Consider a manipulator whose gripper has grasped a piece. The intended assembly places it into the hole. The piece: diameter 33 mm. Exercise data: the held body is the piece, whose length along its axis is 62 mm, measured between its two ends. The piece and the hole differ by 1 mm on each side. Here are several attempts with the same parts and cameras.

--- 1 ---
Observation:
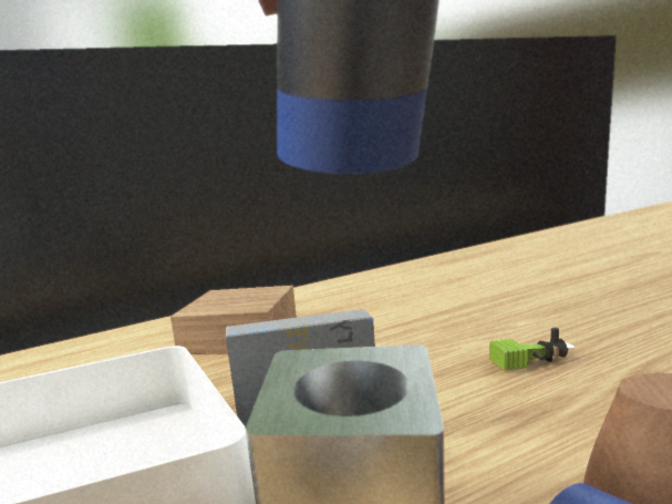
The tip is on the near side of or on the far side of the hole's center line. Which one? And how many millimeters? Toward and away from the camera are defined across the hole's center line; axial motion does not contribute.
near side, 10.5 mm
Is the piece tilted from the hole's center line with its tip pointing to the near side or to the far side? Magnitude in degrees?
far side, 11.1 deg
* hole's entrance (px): (350, 385)

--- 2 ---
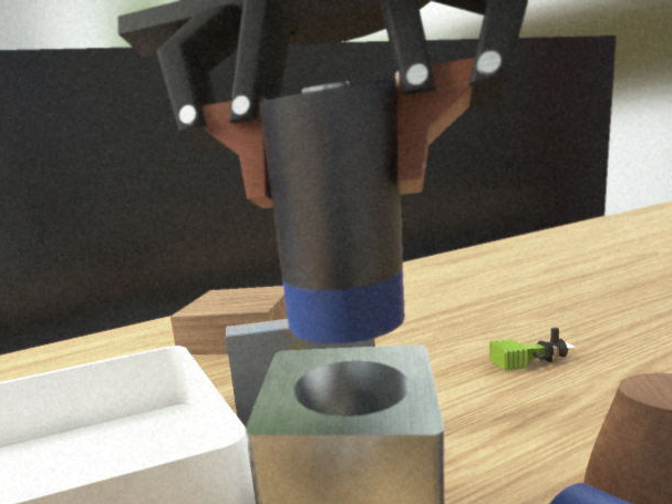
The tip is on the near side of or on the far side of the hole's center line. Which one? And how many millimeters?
near side, 2.2 mm
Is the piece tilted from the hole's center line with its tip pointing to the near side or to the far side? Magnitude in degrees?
0.0 deg
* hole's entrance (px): (350, 385)

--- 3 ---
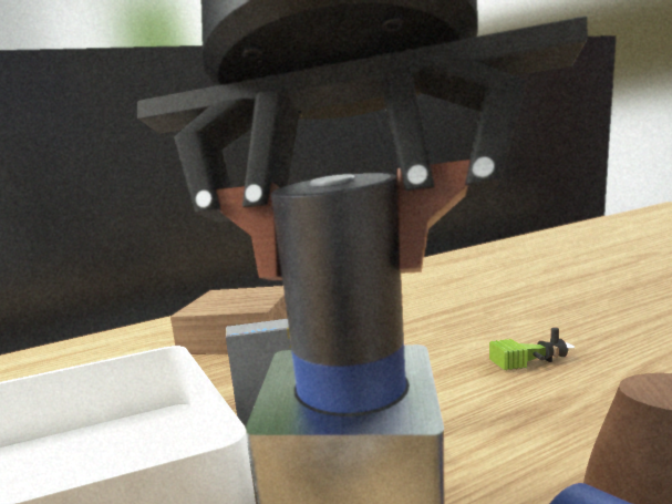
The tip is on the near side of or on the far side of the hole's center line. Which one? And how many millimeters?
0.0 mm
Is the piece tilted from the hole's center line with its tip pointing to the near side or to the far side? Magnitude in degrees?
0.0 deg
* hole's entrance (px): (350, 385)

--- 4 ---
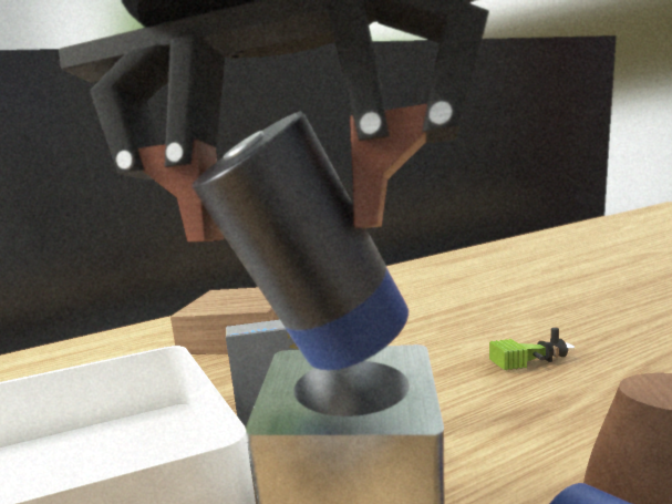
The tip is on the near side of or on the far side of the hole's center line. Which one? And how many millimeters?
near side, 0.4 mm
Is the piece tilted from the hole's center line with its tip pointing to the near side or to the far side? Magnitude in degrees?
far side, 7.8 deg
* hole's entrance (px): (350, 385)

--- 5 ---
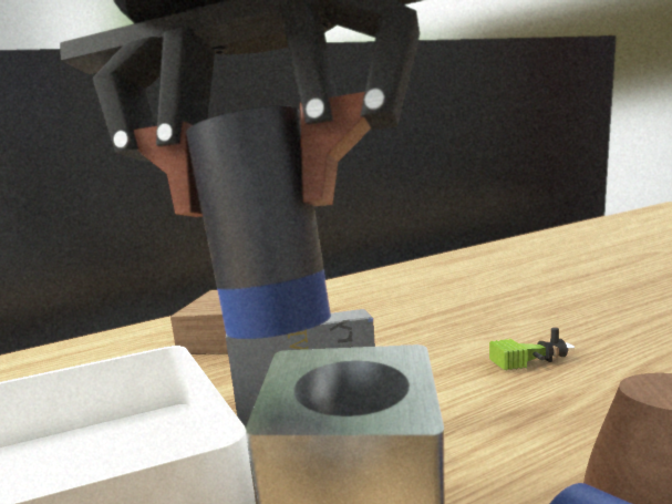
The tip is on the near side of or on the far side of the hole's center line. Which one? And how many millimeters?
far side, 7.3 mm
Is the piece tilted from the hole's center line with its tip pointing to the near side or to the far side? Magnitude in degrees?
near side, 9.8 deg
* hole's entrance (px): (350, 385)
